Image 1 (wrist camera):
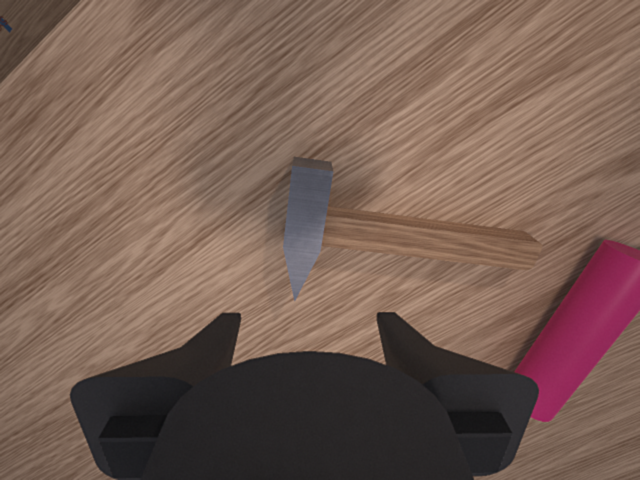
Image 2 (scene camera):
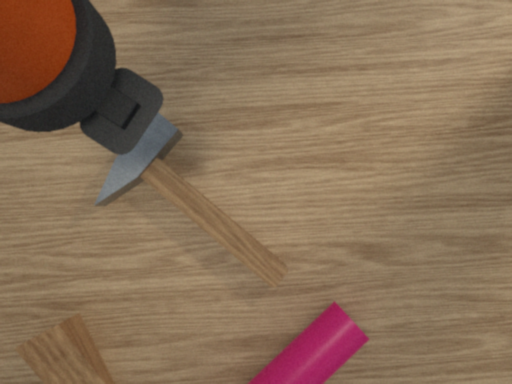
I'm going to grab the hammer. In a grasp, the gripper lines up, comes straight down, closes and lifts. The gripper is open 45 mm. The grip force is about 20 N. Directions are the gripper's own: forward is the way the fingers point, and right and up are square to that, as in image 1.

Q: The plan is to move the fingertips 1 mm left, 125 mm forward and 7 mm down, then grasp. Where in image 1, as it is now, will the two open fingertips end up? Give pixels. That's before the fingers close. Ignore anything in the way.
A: [273, 206] and [342, 207]

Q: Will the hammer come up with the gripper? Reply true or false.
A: true

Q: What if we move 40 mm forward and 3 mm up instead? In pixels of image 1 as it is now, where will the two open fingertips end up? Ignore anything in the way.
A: [256, 251] and [361, 252]

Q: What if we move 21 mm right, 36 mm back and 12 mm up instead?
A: [304, 372] and [500, 370]

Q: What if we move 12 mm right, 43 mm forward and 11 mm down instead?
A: [286, 276] and [384, 276]

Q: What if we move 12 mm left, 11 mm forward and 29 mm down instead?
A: [222, 357] and [336, 357]
